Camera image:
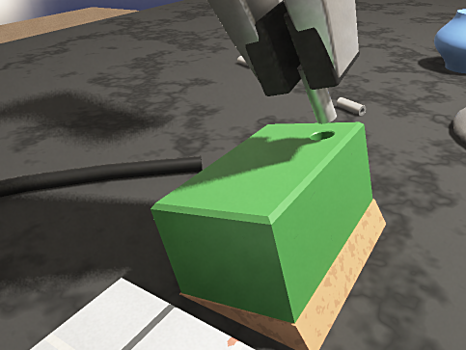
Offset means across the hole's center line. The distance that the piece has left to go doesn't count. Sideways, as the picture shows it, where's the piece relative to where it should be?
Too far right
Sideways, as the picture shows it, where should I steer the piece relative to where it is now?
Further left
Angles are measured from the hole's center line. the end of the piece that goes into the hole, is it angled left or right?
right
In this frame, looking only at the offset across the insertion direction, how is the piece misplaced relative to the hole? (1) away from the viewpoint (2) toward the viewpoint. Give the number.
2
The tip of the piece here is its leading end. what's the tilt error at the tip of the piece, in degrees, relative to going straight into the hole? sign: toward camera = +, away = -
-9°
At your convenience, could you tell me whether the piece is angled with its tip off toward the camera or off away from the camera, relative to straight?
Away
